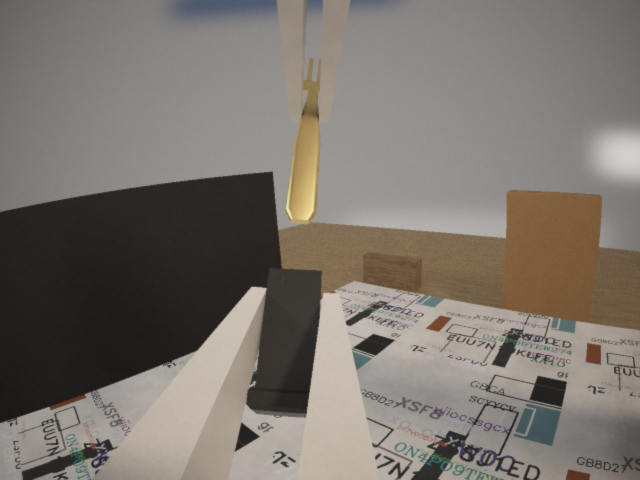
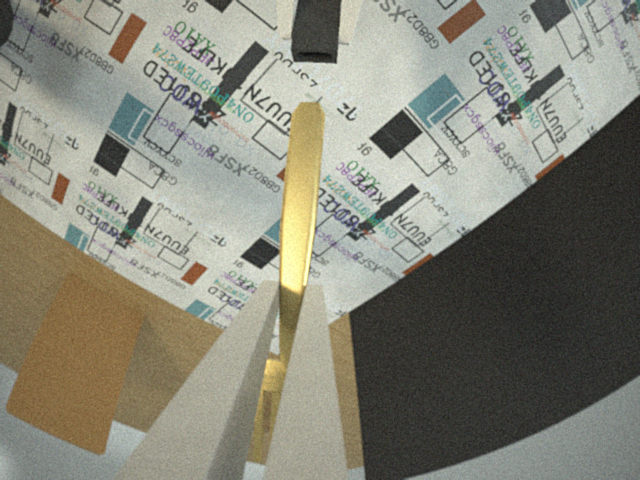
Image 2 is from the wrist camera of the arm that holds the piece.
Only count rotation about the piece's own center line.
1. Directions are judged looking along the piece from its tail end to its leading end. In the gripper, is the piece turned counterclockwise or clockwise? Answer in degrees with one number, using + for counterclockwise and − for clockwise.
7
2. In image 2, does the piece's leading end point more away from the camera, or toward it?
away
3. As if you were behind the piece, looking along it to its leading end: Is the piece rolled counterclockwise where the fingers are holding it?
yes
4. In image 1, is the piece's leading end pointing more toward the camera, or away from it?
toward
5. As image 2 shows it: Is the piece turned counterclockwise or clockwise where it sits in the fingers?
counterclockwise
